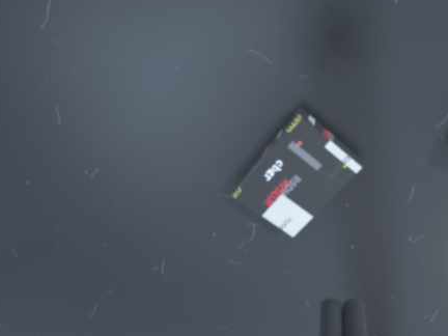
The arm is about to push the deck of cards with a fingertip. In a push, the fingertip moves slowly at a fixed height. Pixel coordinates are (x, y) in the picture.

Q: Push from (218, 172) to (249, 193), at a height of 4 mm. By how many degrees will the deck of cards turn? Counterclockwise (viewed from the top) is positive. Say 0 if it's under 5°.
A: 16
